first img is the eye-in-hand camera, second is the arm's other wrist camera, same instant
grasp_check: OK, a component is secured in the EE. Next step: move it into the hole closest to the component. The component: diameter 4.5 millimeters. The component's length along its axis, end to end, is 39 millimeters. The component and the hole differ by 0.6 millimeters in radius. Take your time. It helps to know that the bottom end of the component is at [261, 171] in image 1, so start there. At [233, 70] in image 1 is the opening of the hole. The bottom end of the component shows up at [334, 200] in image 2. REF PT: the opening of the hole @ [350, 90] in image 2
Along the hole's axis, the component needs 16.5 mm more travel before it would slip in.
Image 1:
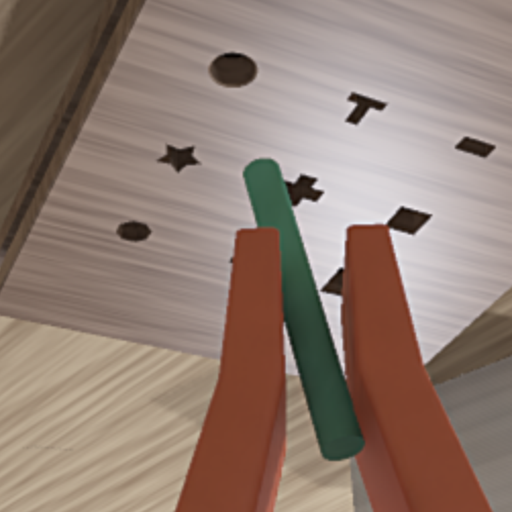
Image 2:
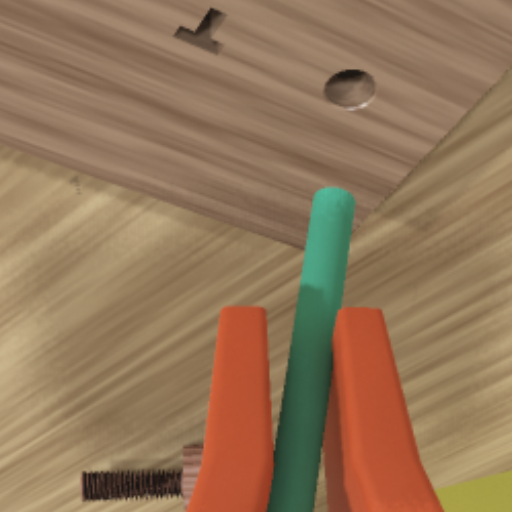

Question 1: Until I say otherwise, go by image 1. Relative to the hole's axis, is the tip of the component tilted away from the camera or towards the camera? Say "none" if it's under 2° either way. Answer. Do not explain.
Away
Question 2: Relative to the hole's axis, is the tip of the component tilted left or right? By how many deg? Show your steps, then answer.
Tip at [261, 171]
30 mm back along its center line: [321, 375]
If it were straight, that would be at [270, 395]
The difference has a component of 50.9 px right
At about 9.65 px/mm, that's 50.9 / 9.65 = 5.3 mm
Its tail end leans asin(5.3 / 30) = 10° that way, so its tip points left
Answer: Left, 10°
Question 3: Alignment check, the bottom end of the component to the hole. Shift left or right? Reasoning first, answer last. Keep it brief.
Tip at [261, 171], hole at [233, 70]
Gap along the axis ≈ 16.5 mm
Pushed straight in, it lands at [257, 69]
Its miss has a component of 24.2 px right
Scale that way ≈ 8.0 px/mm
Offset = 24.2 / 8.0 = 3.0 mm
Answer: Left
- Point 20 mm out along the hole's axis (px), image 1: [236, 196]
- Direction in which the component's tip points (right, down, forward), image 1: [-0.24, -0.78, 0.58]
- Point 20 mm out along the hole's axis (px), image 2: [365, 225]
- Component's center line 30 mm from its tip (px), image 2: [297, 452]
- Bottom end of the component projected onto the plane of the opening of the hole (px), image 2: [323, 90]
